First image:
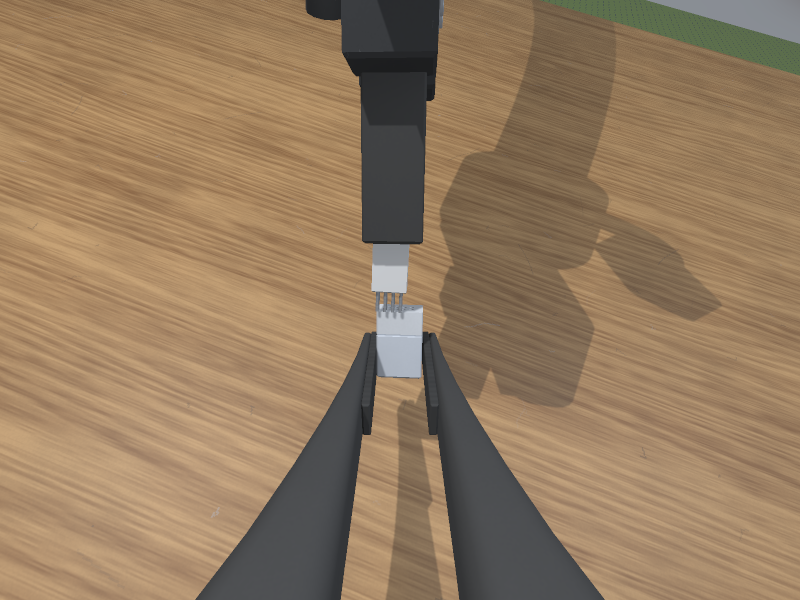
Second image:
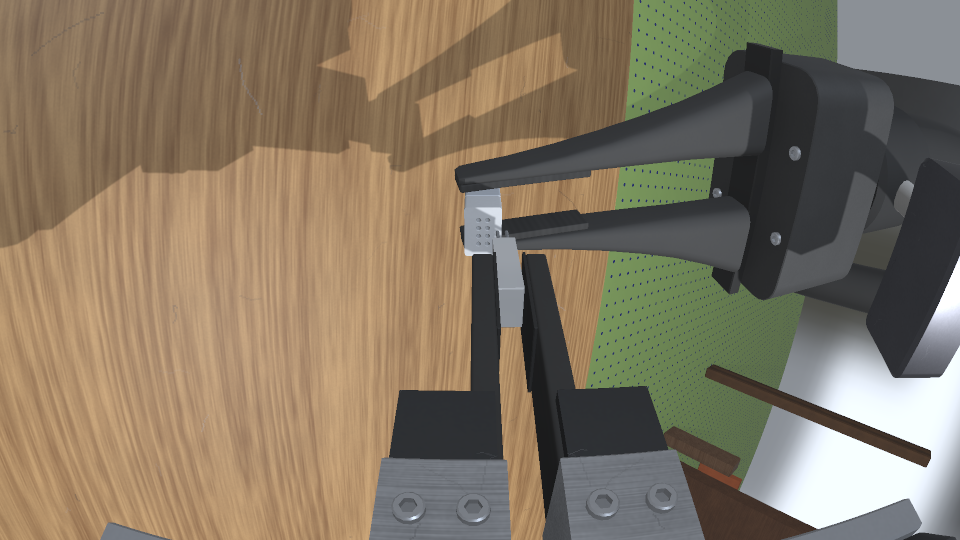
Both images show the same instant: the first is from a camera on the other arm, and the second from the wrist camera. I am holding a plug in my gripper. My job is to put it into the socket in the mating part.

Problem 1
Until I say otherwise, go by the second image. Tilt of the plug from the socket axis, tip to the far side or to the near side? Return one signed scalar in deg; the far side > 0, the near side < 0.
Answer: 1.9

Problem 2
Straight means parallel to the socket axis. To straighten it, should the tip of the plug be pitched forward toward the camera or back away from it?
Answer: The tip should be pitched forward toward the camera.

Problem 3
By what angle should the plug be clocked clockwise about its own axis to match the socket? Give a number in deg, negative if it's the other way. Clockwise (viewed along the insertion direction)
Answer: 0.0

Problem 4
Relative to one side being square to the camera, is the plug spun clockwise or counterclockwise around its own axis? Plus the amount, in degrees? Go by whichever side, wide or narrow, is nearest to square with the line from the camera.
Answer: 8.4 deg clockwise

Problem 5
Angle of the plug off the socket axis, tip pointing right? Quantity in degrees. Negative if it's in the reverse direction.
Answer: -1.1

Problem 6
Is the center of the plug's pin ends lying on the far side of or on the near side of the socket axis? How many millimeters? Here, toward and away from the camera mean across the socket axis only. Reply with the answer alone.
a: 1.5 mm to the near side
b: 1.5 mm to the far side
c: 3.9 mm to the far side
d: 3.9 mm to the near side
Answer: c

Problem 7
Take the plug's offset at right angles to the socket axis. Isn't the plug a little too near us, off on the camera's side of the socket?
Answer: No

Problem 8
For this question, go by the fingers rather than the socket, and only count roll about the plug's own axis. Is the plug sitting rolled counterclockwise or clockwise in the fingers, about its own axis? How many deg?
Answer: 0.0 deg
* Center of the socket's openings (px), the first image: (400,308)
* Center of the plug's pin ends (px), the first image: (388,310)
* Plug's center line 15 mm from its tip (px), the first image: (390,266)
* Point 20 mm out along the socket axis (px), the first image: (401,250)
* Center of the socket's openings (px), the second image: (482,232)
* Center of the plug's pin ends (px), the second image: (501,243)
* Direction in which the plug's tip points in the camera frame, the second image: [-0.02, -0.50, 0.86]
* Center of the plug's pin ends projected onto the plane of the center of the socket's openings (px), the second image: (501,243)
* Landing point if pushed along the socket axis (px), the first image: (388,311)

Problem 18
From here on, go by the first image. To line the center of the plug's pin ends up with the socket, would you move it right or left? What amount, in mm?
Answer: 4.0 mm right

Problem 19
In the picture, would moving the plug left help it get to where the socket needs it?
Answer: No
